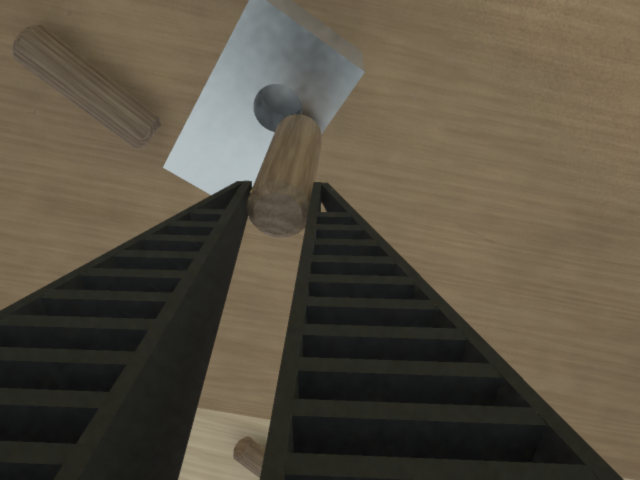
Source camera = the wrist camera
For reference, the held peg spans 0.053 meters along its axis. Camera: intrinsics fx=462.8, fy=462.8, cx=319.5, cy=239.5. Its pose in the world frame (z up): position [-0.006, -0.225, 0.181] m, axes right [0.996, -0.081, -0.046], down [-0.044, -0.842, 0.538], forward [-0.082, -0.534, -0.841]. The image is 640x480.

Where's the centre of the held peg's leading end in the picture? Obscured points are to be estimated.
(299, 135)

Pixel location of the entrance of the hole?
(277, 108)

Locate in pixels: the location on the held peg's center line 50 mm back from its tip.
(279, 207)

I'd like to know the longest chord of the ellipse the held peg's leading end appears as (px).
35 px

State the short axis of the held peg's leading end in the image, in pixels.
33 px

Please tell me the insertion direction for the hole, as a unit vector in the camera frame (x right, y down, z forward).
[0.05, -0.54, 0.84]

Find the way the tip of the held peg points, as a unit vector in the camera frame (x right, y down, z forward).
[0.06, -0.54, 0.84]

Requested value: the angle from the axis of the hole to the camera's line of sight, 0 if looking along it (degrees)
18°

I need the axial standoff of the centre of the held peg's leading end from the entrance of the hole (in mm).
0.2 mm

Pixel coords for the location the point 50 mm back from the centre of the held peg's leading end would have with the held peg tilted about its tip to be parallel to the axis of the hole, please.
(281, 207)

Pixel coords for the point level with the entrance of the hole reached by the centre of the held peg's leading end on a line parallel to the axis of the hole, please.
(299, 135)

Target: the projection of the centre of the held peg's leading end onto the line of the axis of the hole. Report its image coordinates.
(277, 109)

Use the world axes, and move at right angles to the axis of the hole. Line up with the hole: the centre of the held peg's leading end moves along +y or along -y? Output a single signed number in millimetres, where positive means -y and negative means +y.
-9.4

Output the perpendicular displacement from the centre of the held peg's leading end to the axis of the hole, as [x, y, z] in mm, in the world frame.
[-6.0, 9.4, 0.0]

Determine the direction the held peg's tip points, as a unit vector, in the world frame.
[0.01, 0.00, -1.00]

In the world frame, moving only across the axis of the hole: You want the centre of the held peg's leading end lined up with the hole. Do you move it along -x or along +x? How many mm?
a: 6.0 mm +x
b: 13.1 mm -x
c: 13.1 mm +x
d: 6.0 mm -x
d

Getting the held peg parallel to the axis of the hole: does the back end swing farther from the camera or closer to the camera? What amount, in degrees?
closer, 1°

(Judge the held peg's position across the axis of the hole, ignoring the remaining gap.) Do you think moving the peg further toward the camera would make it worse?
No

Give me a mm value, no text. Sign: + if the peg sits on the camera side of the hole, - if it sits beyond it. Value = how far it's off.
-6.1

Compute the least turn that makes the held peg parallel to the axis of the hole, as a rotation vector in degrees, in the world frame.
[0, 1, 0]

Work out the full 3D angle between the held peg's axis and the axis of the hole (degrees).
1°
